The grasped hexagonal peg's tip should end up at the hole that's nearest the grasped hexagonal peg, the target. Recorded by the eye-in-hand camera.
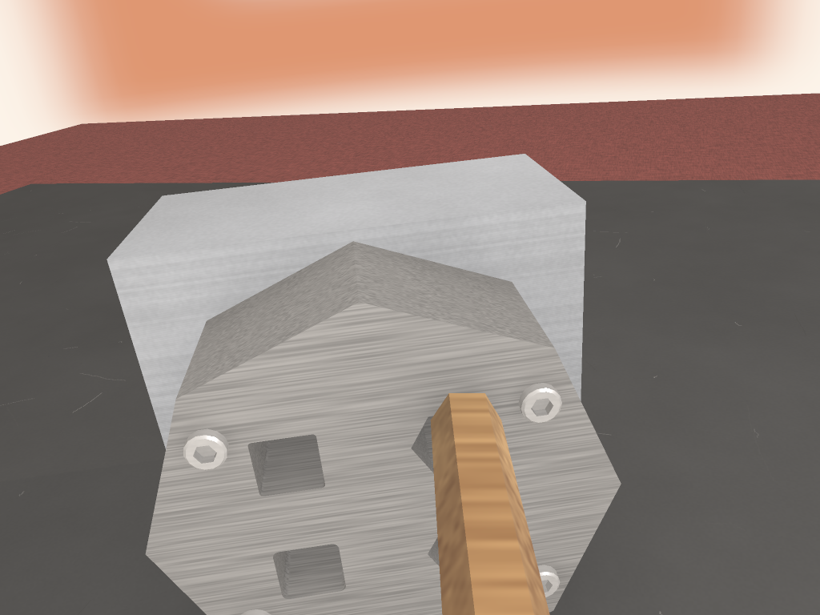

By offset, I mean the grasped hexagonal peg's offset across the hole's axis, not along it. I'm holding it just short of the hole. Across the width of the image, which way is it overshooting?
To the right.
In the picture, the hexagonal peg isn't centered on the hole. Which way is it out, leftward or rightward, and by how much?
Rightward, 3 mm
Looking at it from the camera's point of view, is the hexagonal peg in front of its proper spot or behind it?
front
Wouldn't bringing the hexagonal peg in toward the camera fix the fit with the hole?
No
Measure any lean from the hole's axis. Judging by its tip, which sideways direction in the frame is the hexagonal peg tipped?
Right
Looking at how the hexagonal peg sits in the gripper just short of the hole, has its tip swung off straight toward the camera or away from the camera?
Its tip has swung 4.7° away from the camera.
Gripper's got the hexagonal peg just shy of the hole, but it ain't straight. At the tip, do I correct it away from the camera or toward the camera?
Toward
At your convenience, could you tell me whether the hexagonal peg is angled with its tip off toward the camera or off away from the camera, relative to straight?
Away
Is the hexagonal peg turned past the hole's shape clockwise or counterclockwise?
clockwise
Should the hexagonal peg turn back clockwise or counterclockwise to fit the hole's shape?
counterclockwise
